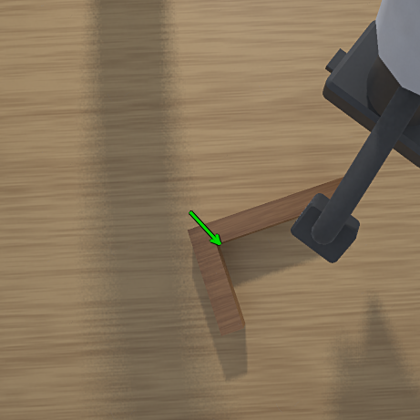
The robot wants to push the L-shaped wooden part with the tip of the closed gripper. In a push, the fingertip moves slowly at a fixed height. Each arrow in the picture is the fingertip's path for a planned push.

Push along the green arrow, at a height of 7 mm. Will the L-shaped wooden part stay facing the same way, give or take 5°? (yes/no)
no
